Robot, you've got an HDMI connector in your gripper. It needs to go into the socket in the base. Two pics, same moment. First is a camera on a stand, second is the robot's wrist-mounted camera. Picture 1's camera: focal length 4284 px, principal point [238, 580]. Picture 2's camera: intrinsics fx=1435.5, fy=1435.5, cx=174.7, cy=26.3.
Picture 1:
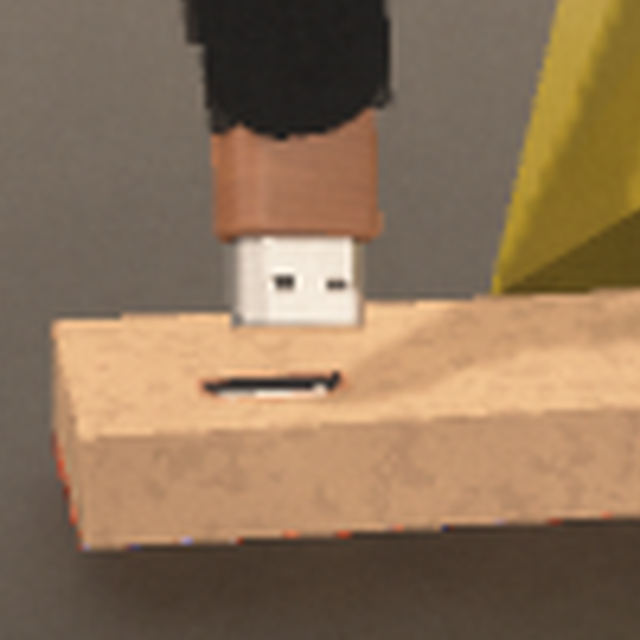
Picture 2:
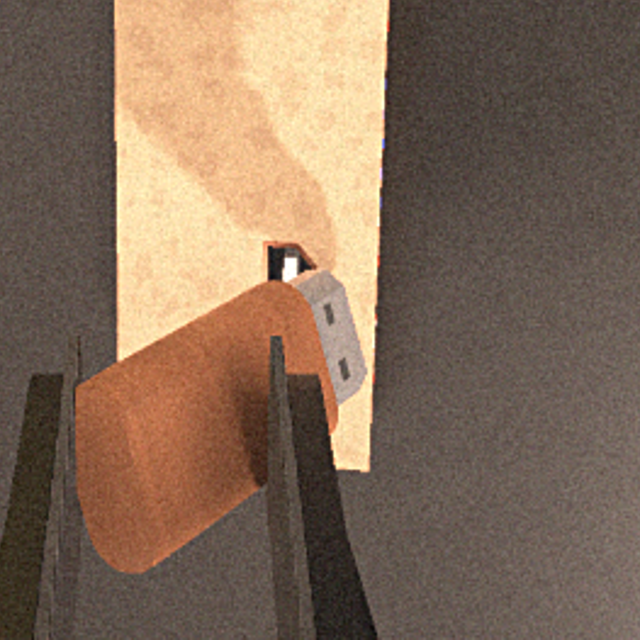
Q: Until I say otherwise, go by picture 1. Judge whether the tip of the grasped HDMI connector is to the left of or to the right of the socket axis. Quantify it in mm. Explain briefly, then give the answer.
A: Tip at [301, 328], socket at [273, 386]
Gap along the axis ≈ 9.0 mm
Pushed straight in, it lands at [301, 410]
Its miss has a component of 27.8 px to the right
Scale that way ≈ 9.77 px/mm
Offset = 27.8 / 9.77 = 2.8 mm
=> right, 2.8 mm
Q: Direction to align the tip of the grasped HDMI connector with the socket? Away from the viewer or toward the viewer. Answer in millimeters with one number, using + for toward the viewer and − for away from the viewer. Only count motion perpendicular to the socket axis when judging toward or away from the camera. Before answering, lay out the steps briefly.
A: Picture 1: tip at [301, 328], socket at [273, 386]
Picture 2: tip at [340, 329], socket at [288, 305]
Let g be the gap along the axis, d the offset away from picture 1's camera, and s the offset to the right in picture 1
s ≈ 2.8 mm
In picture 1 it looks 5.8 mm out along the axis: 0.92 g + 0.4 d = 5.8
In picture 2 it looks 6.1 mm across the axis (right is positive): -1.0 d = 6.1
Solving: g = 9.0 mm, d = -6.1 mm
=> -6.1
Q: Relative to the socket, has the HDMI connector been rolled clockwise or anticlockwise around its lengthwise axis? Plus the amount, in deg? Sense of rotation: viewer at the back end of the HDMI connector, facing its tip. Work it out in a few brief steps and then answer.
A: Across its tip, its midline runs from [240, 327] to [362, 329]
Matched to the socket, that would run from [232, 330] to [370, 327]
So it's rolled about 20° anticlockwise
=> anticlockwise, 20°
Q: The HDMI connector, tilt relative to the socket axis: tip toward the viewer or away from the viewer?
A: toward
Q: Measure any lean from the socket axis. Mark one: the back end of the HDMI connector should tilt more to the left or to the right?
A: right
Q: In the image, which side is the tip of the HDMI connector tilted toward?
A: Right
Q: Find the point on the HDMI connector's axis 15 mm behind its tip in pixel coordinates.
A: [295, 180]
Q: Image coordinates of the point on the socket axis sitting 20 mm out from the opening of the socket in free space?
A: [273, 204]
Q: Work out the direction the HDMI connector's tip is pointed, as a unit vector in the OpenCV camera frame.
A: [0.04, 1.00, -0.05]
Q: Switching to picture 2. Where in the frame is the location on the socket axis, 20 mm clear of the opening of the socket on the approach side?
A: [273, 391]
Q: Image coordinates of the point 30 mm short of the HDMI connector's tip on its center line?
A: [172, 438]
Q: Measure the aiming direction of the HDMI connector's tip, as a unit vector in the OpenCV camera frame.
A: [0.62, -0.18, 0.77]
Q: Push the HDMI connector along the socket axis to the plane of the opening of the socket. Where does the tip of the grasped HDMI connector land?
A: [344, 293]
